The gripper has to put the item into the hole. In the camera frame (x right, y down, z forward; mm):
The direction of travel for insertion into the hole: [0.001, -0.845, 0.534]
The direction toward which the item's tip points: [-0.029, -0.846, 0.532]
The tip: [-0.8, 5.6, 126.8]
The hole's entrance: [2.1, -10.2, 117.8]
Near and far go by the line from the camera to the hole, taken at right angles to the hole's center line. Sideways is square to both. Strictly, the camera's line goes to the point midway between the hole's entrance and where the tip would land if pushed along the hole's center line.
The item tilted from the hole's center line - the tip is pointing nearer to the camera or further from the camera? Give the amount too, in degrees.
0 deg

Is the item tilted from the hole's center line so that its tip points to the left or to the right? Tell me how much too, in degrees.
Left, 2 deg

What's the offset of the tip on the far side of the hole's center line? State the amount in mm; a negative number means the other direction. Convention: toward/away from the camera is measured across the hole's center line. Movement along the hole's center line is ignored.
16.0

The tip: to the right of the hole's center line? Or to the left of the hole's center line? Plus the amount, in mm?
Left, 3.0 mm
